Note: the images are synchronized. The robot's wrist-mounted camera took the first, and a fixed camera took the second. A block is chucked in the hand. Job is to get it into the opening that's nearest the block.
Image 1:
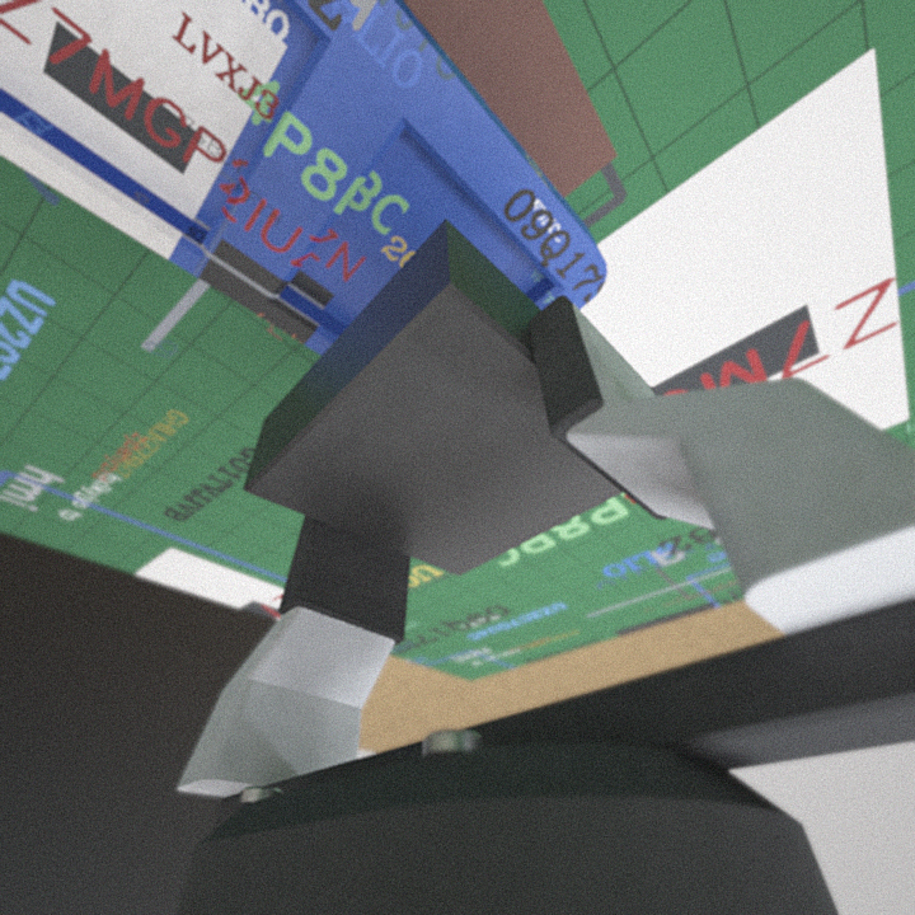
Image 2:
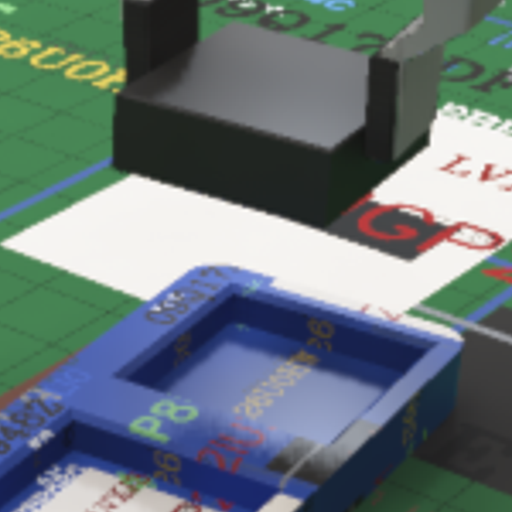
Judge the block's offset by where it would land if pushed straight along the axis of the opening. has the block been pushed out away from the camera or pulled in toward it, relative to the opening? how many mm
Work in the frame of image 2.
pushed out away from the camera, 6.7 mm
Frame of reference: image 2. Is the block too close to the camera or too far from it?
Too far
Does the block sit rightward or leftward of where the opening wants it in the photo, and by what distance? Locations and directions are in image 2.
Leftward, 4.5 mm
